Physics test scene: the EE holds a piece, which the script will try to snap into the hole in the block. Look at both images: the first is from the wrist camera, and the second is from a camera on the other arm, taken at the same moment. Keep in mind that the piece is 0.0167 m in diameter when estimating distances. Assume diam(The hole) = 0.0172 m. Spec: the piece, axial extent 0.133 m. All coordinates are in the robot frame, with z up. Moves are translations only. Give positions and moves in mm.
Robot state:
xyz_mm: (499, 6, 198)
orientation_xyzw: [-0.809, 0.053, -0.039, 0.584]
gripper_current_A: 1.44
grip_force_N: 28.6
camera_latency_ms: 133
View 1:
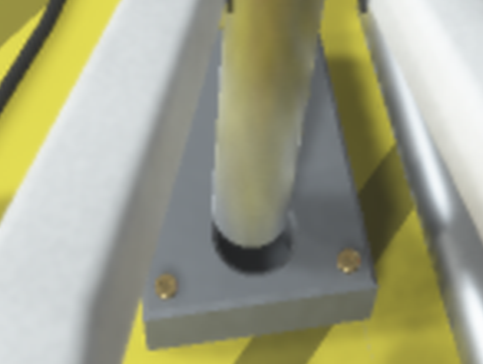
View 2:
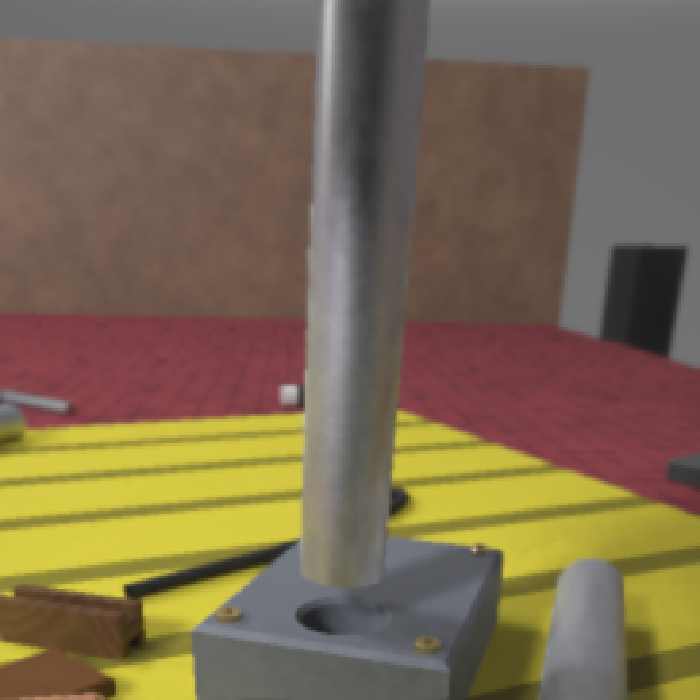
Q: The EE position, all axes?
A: (499, 6, 198)

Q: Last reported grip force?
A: 28.6 N
